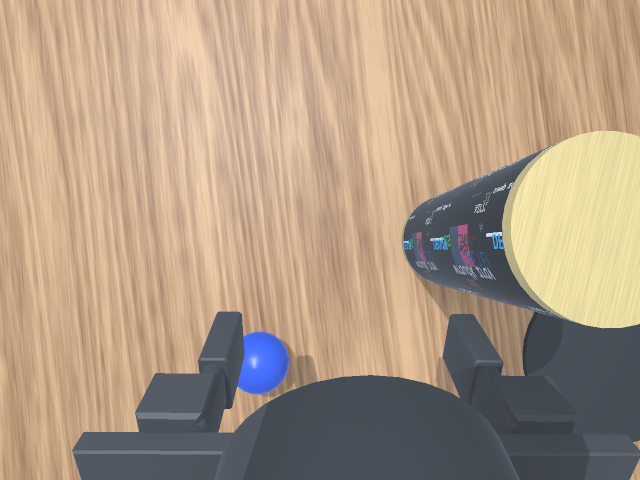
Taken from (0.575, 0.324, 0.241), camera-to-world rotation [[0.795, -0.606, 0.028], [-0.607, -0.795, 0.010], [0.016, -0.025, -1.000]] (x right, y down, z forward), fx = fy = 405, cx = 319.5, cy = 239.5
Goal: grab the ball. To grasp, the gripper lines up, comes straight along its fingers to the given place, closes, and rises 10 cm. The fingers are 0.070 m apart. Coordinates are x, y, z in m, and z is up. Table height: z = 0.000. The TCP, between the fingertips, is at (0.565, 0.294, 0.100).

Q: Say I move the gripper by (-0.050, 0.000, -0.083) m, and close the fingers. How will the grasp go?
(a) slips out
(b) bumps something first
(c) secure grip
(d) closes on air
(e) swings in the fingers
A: c

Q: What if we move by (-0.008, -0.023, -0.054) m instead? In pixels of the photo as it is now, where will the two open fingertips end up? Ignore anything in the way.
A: (279, 359) and (425, 360)

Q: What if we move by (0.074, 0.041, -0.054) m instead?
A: (333, 151) and (476, 153)

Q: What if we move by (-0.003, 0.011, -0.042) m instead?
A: (240, 299) and (396, 301)

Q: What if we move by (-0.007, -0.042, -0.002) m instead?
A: (300, 441) and (499, 442)

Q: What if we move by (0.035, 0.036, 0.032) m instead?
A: (244, 173) and (502, 177)

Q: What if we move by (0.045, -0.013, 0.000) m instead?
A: (369, 286) and (568, 288)

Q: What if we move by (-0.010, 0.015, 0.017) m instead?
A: (176, 327) and (406, 329)
